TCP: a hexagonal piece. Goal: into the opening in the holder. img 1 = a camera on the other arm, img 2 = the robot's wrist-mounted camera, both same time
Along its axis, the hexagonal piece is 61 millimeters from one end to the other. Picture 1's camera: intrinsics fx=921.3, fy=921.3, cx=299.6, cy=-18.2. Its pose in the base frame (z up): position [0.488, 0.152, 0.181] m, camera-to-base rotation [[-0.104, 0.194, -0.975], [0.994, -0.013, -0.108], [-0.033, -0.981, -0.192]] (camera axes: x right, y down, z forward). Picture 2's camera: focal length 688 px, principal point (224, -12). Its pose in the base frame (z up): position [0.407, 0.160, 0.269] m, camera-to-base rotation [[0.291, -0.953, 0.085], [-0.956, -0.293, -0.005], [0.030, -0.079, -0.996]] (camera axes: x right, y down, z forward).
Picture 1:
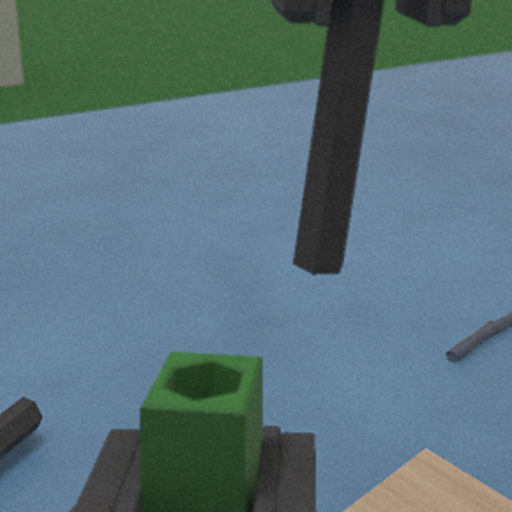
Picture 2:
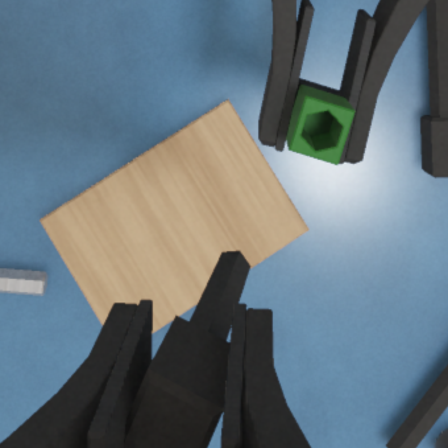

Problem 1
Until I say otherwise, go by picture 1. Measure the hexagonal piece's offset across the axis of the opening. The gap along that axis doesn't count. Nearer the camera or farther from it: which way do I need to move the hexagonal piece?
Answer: Nearer the camera.
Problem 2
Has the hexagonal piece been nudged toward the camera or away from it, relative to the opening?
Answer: Away from it
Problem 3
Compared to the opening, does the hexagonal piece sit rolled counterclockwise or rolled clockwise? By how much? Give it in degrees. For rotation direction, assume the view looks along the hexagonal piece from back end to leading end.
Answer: clockwise, 6°
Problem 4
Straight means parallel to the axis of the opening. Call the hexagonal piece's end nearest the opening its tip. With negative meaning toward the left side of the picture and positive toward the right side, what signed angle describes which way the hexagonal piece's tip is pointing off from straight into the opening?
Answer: -8°
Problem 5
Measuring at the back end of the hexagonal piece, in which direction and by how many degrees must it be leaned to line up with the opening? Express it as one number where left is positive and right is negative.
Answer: +8°
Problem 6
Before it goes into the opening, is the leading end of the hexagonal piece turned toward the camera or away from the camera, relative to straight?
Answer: away
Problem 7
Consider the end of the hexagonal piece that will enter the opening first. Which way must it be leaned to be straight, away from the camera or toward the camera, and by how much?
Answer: Toward the camera, 4°
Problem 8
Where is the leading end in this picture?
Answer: (318, 264)
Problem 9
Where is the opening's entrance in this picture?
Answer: (204, 378)
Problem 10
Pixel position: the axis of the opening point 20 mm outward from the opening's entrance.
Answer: (204, 203)
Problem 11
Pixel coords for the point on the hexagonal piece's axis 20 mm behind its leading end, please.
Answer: (337, 134)
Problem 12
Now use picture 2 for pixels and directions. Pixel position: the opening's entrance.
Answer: (321, 131)
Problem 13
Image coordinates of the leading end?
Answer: (232, 267)
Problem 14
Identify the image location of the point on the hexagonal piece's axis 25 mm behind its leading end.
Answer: (213, 315)
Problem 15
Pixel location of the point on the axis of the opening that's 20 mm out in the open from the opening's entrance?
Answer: (333, 157)
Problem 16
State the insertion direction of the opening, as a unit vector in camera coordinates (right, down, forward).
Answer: [0.03, -0.04, 1.00]
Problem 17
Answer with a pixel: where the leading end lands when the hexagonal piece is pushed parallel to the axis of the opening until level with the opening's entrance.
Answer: (232, 265)
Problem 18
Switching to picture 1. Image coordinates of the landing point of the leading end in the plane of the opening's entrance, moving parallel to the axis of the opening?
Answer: (318, 268)
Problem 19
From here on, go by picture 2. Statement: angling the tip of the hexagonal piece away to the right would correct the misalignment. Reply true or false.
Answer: false
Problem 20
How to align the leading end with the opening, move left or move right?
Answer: right
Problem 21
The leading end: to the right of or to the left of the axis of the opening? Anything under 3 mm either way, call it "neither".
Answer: left
